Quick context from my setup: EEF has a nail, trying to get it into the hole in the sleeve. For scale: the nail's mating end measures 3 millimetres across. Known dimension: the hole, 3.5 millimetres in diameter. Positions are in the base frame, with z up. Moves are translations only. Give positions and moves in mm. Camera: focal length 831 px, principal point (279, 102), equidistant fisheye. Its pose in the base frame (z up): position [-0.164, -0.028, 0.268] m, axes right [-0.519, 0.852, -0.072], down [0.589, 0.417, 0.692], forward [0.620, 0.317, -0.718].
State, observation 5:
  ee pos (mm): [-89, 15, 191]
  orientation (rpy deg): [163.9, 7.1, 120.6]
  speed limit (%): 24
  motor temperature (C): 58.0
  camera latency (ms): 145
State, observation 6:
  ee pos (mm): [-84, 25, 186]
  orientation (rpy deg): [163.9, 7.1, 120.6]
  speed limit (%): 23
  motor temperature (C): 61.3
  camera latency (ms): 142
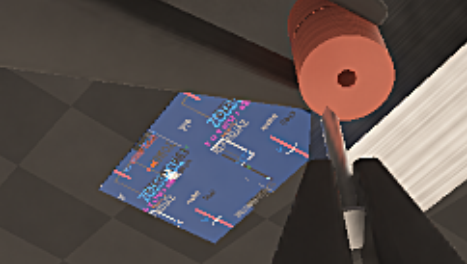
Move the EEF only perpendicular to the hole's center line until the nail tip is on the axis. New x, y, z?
[-88, 27, 185]
